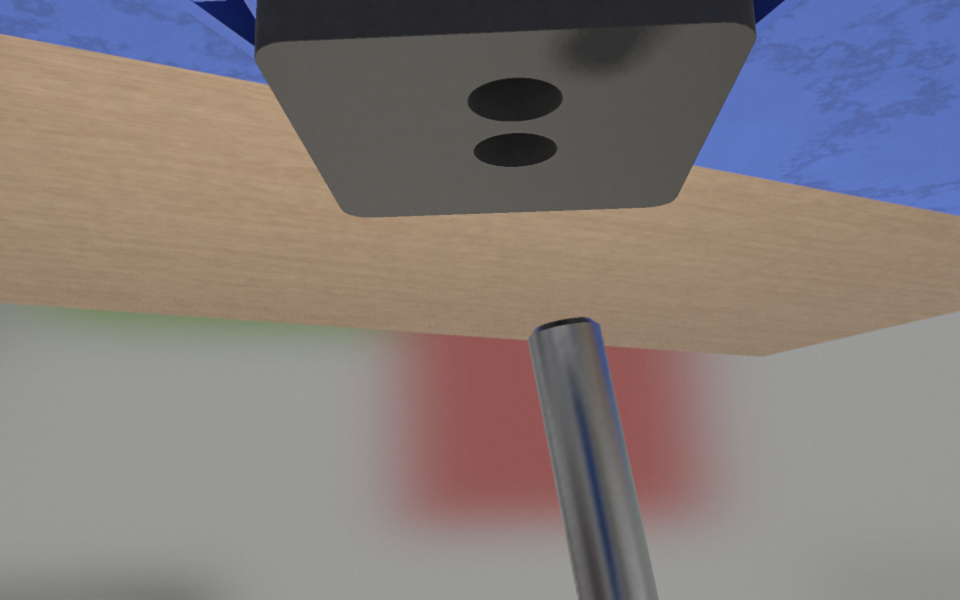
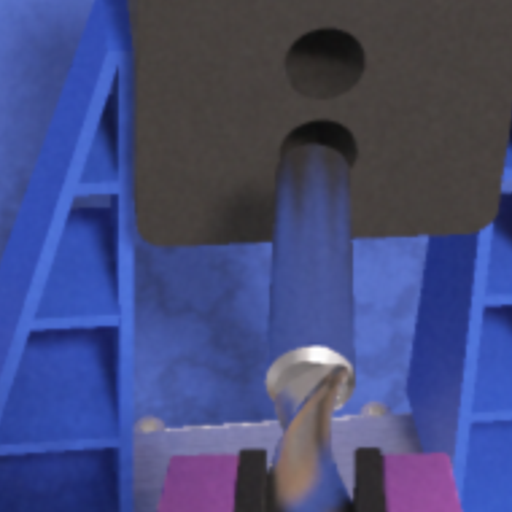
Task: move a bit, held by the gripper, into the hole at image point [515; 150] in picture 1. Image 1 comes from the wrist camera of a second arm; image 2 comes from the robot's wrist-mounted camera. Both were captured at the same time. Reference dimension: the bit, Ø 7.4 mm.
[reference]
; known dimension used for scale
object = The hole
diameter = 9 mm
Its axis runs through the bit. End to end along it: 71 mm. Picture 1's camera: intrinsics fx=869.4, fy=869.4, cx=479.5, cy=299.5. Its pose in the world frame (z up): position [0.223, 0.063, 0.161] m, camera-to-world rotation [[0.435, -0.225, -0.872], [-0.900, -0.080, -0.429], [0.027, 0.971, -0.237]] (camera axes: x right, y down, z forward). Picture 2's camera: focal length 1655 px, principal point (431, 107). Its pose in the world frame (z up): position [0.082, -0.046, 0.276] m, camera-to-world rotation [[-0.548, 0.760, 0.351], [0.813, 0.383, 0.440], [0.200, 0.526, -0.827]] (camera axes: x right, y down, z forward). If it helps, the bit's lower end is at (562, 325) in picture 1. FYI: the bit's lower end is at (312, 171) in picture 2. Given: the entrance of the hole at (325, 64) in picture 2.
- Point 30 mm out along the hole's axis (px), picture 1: (525, 434)
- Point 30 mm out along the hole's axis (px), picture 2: (373, 226)
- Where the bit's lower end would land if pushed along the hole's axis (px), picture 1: (554, 146)
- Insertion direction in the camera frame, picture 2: [-0.20, -0.53, 0.83]
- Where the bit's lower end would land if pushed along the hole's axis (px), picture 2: (287, 71)
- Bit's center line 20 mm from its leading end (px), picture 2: (311, 298)

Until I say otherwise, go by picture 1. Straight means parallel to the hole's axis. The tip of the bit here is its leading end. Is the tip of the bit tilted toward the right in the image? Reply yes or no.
no

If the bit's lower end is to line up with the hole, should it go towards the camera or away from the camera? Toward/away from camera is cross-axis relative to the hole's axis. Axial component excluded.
Away

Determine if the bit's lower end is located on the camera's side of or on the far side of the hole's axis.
Camera's side

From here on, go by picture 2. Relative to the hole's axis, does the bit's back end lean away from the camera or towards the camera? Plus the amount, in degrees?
2.5° towards

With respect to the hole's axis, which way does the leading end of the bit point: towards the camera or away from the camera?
Away
